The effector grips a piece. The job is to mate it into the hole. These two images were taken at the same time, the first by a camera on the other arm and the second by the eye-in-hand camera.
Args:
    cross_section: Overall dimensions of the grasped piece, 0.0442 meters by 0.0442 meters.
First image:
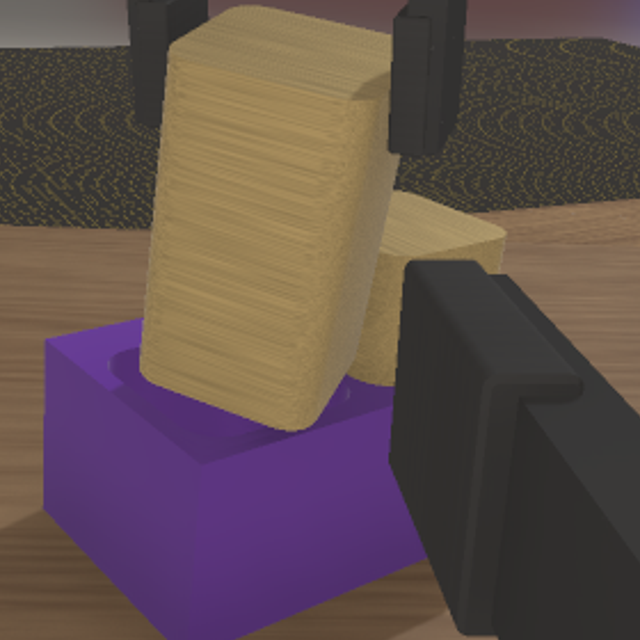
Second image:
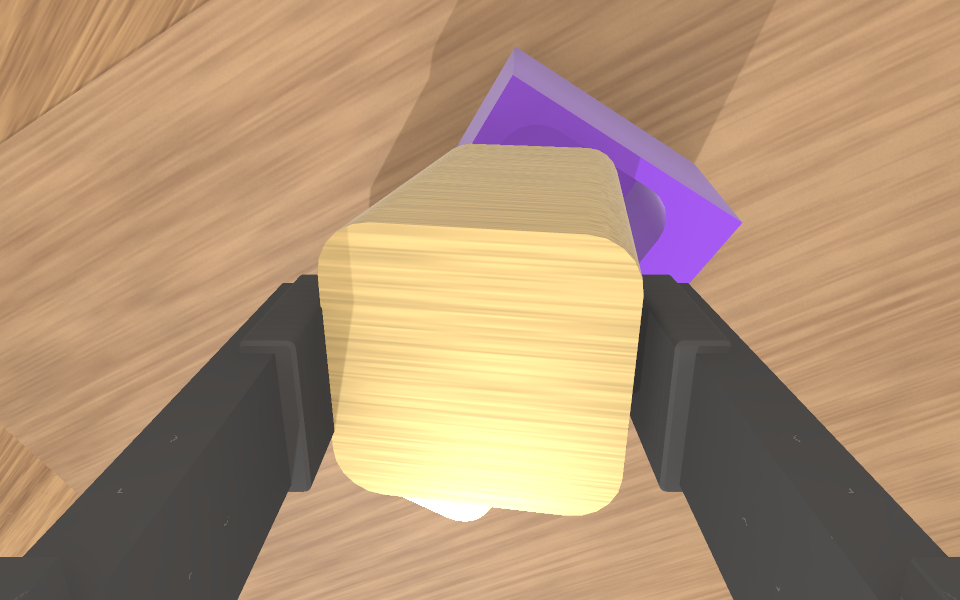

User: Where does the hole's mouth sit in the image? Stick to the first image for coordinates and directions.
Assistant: x=227, y=376
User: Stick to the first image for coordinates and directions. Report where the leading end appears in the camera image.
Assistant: x=250, y=358
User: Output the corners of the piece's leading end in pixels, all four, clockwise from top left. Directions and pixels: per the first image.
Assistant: x=204, y=291, x=364, y=344, x=304, y=439, x=127, y=374
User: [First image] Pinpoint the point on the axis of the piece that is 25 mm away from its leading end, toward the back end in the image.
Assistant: x=264, y=270
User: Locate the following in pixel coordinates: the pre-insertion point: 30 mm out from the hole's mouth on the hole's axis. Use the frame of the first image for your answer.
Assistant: x=236, y=265
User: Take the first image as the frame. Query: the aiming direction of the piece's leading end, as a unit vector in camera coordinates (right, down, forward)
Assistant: [-0.09, 0.85, 0.53]
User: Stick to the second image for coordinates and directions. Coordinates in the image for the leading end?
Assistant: x=525, y=233
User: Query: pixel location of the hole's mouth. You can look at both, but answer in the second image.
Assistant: x=550, y=236
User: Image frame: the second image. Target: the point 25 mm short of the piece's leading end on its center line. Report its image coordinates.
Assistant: x=514, y=263
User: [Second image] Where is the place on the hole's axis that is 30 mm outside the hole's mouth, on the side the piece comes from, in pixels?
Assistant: x=555, y=288
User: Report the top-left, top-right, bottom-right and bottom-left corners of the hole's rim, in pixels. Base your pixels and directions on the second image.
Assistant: x=523, y=108, x=682, y=209, x=574, y=343, x=427, y=262
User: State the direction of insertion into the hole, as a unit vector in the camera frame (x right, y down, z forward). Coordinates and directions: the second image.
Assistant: [0.05, -0.48, 0.88]
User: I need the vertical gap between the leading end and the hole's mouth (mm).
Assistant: 8.9
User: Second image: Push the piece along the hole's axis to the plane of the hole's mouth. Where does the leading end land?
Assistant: x=525, y=220
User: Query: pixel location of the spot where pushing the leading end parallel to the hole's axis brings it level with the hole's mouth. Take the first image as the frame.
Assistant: x=247, y=390
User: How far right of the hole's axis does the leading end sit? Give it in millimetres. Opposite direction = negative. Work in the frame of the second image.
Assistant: -6.7
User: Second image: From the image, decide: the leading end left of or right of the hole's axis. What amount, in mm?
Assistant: 6.7 mm left
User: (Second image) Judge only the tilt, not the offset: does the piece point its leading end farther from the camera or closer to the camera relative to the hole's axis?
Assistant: Farther
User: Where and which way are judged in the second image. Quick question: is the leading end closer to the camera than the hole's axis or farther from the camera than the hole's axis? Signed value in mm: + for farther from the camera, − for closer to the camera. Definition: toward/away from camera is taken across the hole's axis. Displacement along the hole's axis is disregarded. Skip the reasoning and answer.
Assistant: -5.2
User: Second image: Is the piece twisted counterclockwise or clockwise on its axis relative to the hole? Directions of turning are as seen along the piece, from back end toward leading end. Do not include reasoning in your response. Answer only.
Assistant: Counterclockwise
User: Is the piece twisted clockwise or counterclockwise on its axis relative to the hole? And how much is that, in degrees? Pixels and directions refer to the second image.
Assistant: 31 deg counterclockwise
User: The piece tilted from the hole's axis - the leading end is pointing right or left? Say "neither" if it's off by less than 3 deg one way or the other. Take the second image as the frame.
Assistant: Right
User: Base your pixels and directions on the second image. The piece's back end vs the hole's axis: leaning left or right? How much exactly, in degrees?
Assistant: 5 deg left
